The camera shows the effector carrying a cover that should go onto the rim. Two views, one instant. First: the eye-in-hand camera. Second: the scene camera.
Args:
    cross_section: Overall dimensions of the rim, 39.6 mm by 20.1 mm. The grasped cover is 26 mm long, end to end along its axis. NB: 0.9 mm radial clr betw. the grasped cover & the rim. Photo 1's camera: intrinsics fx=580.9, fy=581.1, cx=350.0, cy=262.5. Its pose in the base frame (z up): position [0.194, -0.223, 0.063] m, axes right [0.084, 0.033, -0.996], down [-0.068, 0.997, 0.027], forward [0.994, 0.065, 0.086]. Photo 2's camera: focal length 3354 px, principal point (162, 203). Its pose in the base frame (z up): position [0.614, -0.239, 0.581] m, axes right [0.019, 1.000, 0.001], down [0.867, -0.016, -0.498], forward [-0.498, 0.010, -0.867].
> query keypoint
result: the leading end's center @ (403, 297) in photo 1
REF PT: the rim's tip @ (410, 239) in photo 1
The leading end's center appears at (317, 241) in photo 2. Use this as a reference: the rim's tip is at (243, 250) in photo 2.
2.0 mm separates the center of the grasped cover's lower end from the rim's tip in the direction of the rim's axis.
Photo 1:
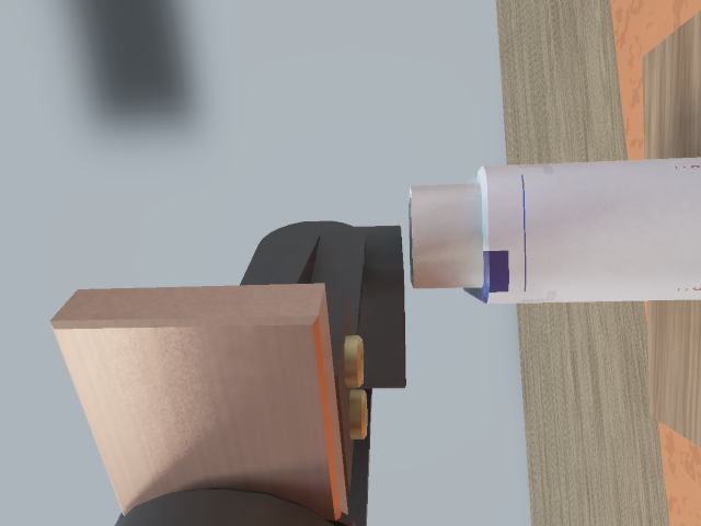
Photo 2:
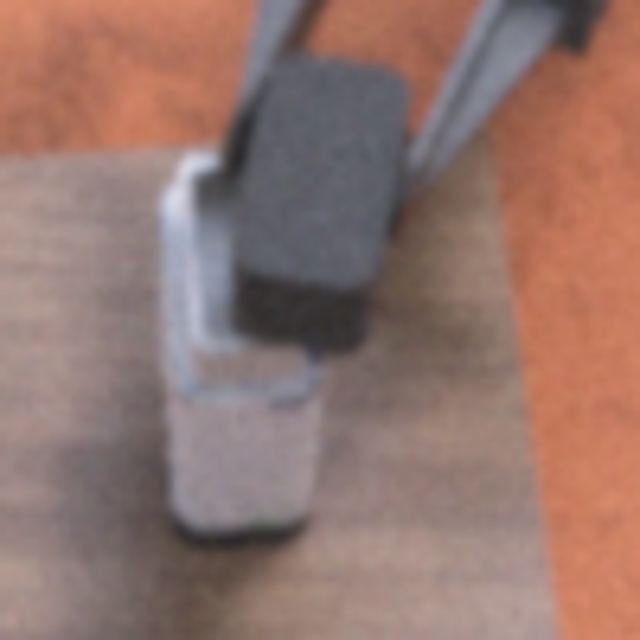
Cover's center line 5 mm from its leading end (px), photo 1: (380, 298)
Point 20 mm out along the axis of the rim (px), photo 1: (321, 242)
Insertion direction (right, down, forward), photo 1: [1.00, -0.03, -0.09]
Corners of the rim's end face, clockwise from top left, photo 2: (178, 158), (290, 151), (310, 345), (195, 352)
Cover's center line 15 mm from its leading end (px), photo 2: (320, 198)
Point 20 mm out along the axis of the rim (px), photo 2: (246, 194)
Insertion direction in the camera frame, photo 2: [0.00, 0.50, 0.87]
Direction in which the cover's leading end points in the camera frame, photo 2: [0.01, 0.51, 0.86]
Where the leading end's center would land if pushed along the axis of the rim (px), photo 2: (316, 246)
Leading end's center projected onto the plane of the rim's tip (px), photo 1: (412, 297)

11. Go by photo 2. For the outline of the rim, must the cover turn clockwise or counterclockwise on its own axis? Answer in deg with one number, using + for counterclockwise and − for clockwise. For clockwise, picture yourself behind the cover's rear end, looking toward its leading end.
15.8

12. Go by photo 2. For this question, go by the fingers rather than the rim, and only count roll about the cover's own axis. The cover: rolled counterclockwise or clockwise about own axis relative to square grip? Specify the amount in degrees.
12.2° counterclockwise

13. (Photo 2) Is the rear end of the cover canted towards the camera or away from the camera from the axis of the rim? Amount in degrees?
0.5° away

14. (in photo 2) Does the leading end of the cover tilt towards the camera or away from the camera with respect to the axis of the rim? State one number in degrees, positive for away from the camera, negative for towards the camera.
-0.5

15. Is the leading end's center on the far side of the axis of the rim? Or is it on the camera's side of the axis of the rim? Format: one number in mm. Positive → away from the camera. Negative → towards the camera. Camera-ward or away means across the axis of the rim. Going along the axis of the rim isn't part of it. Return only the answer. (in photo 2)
1.7

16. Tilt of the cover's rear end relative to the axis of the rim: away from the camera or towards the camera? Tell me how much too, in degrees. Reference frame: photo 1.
0.6° towards

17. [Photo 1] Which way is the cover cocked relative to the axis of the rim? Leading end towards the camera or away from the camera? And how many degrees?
0.6° away

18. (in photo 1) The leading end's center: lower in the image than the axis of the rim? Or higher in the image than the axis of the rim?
Lower

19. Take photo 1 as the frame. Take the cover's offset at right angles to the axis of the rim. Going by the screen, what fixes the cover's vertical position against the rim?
Bring it higher
